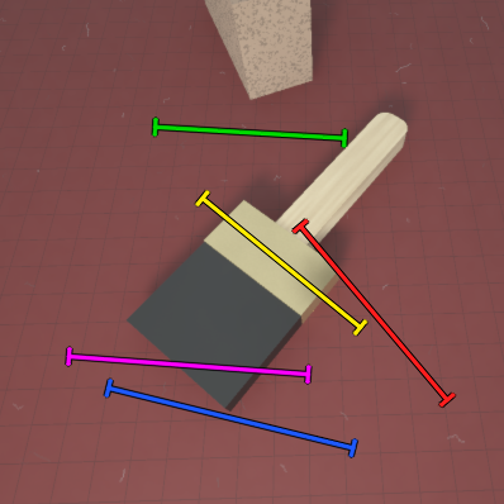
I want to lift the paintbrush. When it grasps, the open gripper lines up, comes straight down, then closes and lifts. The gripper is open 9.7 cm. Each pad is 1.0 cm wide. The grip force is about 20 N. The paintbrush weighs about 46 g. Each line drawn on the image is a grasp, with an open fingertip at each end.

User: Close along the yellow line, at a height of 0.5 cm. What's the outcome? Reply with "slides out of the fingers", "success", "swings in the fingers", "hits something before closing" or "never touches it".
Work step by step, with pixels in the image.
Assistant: Open fingertips: (202, 198) and (360, 327)
Way in: clear.
The fingers overlap it by 0.8 cm from their tips.
Width at the pads: 5.4 cm
Once gripped, the pads press on it head-on.
Weight: about 46 g
Center of mass: (278, 254), 0.2 cm horizontally from the middle of where it's gripped
The pads can hold that.
Answer: success
